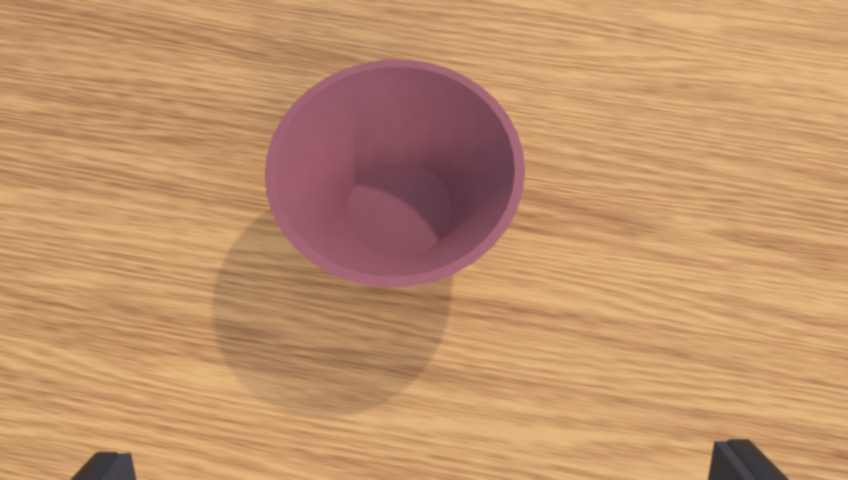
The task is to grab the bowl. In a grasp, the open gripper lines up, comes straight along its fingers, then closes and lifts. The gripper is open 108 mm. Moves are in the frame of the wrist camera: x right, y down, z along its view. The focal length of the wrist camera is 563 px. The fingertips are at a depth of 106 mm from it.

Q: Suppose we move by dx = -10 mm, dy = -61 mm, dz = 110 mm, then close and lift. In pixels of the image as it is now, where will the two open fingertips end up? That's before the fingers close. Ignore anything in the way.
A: [256, 196] and [537, 191]

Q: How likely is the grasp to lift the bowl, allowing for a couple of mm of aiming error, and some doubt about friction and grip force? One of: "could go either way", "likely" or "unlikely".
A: could go either way

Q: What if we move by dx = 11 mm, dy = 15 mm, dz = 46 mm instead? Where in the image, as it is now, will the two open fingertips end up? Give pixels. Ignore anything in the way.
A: [266, 460] and [664, 452]
